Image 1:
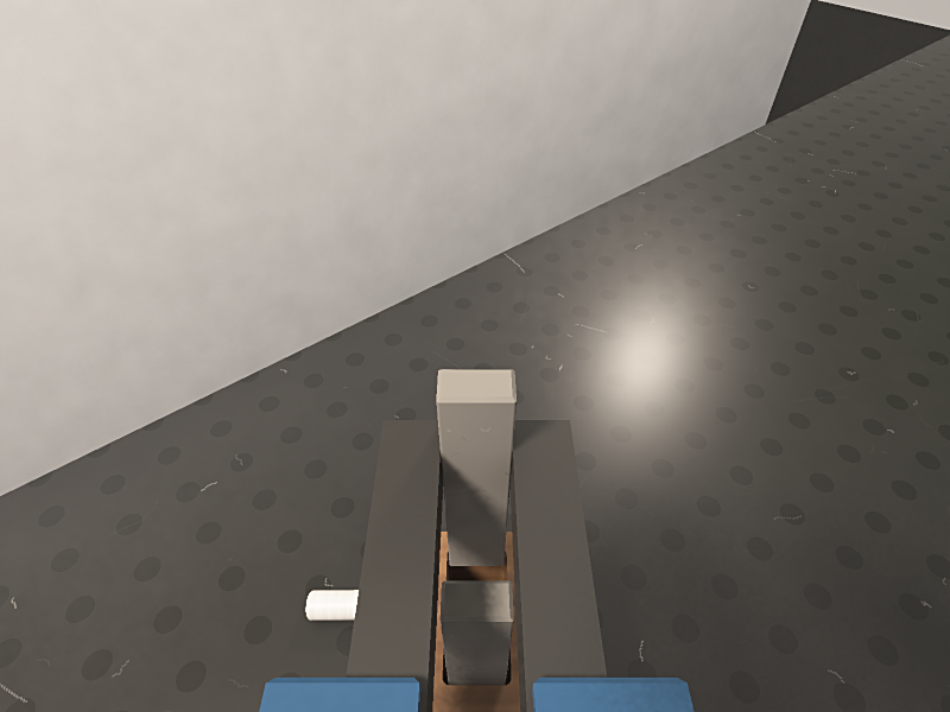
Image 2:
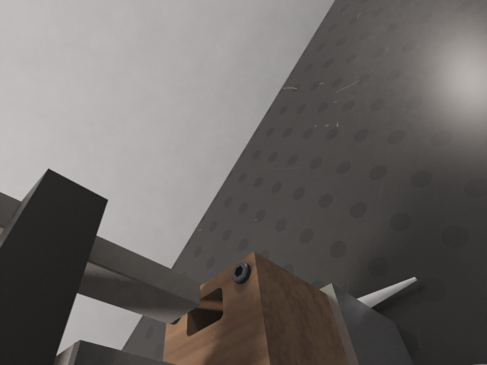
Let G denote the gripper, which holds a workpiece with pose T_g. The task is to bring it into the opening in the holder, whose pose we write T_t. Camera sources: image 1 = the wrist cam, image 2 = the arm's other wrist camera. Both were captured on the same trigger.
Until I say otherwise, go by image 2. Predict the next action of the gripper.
It's lined up and straight, so guide it straight in.
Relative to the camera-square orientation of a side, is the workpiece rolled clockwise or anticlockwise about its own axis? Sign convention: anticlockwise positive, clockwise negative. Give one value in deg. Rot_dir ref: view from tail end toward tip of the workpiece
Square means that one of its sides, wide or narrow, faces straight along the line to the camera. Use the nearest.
+35
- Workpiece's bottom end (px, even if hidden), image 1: (476, 552)
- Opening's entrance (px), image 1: (476, 566)
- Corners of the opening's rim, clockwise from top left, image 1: (447, 548), (506, 548), (507, 585), (445, 585)
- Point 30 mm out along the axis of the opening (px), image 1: (476, 513)
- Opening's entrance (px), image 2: (204, 311)
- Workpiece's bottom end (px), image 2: (186, 303)
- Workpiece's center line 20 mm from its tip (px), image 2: (130, 281)
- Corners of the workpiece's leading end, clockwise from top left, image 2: (173, 301), (200, 284), (200, 305), (171, 322)
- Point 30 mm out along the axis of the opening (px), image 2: (123, 280)
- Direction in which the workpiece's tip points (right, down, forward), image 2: [0.68, 0.51, 0.52]
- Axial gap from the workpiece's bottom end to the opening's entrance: 0.8 cm
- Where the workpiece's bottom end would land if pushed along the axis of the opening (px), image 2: (204, 310)
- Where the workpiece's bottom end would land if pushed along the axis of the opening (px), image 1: (476, 564)
